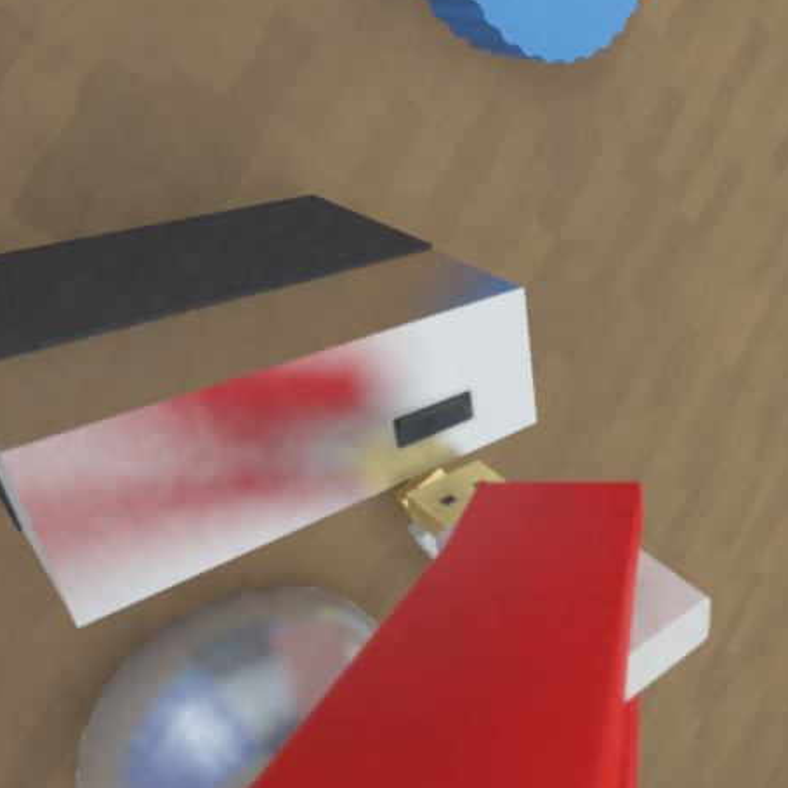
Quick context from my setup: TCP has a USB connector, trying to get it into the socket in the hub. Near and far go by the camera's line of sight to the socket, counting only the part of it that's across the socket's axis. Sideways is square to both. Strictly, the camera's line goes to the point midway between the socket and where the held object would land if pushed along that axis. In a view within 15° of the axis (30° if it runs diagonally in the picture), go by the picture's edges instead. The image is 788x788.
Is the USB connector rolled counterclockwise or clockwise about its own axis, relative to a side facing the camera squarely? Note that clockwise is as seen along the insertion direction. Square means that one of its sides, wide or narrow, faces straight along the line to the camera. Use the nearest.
clockwise
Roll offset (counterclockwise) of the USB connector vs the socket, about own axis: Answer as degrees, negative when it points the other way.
0
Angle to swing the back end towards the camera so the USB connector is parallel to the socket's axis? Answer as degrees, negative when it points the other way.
+1
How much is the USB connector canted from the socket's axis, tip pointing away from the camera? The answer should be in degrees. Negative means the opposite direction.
-1
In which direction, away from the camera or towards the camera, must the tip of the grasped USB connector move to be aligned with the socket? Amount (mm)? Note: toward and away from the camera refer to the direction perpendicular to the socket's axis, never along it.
7.5 mm towards
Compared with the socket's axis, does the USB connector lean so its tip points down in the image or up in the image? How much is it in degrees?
1 deg up
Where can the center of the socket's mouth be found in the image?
(434, 418)
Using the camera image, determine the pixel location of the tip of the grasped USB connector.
(444, 487)
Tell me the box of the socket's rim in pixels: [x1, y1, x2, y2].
[392, 388, 474, 450]
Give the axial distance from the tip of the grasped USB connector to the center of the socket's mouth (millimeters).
2.0
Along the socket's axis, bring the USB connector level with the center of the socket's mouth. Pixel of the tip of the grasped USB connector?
(437, 482)
